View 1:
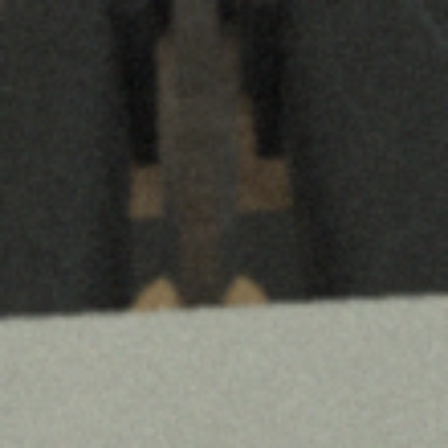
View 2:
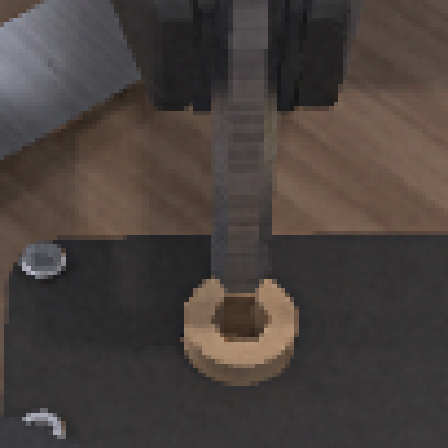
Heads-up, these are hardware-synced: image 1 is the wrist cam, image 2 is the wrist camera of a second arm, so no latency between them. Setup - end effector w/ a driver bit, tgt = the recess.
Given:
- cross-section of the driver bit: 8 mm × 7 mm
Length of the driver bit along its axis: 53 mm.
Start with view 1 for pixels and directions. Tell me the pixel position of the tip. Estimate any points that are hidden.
(201, 282)
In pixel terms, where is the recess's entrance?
(201, 319)
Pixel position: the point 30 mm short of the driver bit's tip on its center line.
(196, 67)
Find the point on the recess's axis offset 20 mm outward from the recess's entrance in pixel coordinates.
(191, 193)
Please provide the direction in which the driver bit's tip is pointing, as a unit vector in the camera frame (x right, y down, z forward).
[0.05, 0.78, 0.62]
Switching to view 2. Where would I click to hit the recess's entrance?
(240, 317)
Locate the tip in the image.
(240, 274)
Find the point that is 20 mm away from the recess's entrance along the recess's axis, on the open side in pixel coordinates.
(249, 225)
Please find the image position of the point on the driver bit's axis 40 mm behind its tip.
(247, 61)
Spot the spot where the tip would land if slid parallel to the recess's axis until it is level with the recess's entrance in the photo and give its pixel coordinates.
(237, 308)
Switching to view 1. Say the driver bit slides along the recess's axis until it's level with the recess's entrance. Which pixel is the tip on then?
(205, 329)
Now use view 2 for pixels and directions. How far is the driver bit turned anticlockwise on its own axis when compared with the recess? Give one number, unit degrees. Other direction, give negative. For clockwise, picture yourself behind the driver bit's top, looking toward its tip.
-1
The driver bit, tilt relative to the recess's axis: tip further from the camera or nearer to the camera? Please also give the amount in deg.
0°
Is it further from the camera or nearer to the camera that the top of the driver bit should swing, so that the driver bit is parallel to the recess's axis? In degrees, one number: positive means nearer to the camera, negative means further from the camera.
0
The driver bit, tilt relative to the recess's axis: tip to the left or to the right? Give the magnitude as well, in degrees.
Right, 2°
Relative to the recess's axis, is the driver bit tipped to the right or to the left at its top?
Left
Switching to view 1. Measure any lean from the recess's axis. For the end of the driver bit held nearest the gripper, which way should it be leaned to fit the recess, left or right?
left
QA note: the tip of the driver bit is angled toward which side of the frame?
Left
